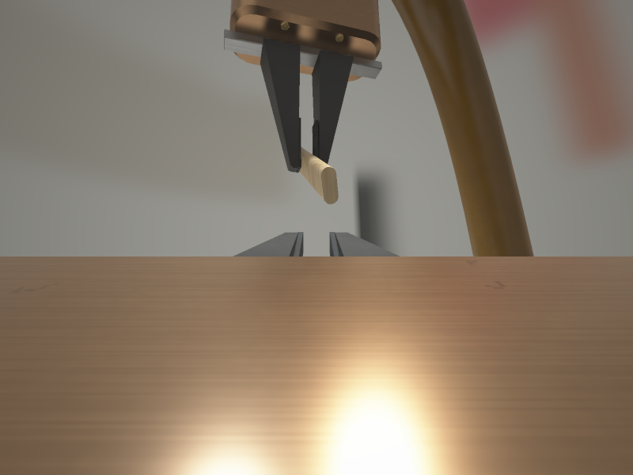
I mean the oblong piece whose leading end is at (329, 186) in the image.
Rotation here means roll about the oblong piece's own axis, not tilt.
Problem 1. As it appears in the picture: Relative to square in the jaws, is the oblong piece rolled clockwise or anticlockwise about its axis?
Anticlockwise
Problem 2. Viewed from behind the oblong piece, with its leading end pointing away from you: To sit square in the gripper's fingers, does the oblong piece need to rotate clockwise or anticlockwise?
Anticlockwise
